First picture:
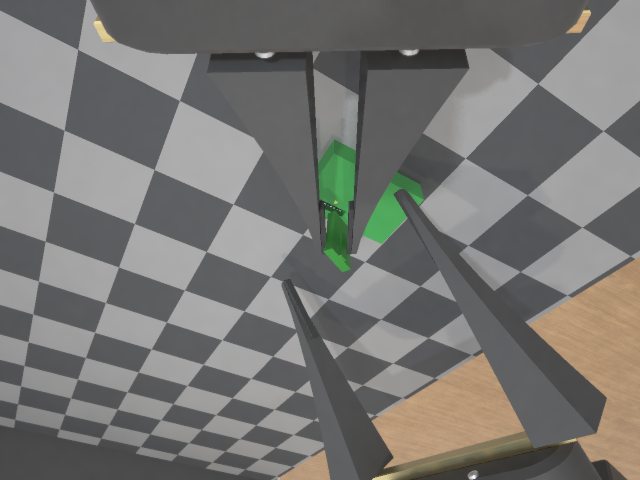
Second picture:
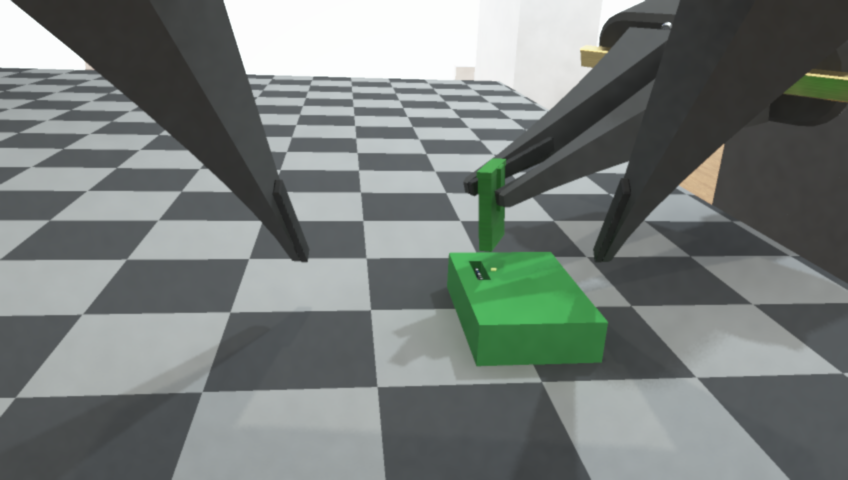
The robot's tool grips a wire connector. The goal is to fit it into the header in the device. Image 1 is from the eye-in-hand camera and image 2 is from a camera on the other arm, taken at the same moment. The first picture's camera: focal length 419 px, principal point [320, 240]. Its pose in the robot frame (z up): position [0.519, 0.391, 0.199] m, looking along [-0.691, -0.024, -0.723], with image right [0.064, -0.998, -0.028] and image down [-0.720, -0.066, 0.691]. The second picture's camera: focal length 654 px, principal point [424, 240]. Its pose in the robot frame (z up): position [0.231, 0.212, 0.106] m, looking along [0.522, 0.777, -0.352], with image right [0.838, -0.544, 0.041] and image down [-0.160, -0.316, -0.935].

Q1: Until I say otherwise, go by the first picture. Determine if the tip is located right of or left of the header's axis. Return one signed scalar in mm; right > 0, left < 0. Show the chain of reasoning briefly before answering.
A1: Tip at [339, 221], header at [330, 208]
Gap along the axis ≈ 12.0 mm
Pushed straight in, it lands at [339, 207]
Its miss has a component of 8.5 px right
Scale that way ≈ 1.76 px/mm
Offset = 8.5 / 1.76 = 4.8 mm
Final answer: 4.8

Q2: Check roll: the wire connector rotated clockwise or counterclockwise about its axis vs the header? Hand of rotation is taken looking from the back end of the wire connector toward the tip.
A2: Clockwise

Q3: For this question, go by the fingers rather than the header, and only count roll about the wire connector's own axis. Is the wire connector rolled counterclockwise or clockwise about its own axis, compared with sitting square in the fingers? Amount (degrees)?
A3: Counterclockwise, 31°

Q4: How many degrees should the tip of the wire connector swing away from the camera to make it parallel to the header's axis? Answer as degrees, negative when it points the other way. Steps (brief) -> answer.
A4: If it were straight, the wire connector would be seen about 41° from end-on
It's seen about 45° from end-on
Its back end leans 45 - 41 = 4° away from the camera, so its tip points towards the camera
Final answer: 4
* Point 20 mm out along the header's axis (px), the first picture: [330, 232]
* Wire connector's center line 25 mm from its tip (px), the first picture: [337, 256]
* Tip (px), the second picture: [492, 242]
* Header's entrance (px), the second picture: [479, 270]
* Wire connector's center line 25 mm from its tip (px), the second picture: [491, 172]
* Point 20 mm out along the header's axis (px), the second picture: [483, 217]
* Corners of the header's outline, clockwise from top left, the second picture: [468, 261], [481, 260], [491, 279], [477, 280]
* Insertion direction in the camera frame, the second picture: [-0.04, 0.94, 0.35]
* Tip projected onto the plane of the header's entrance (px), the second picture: [489, 274]
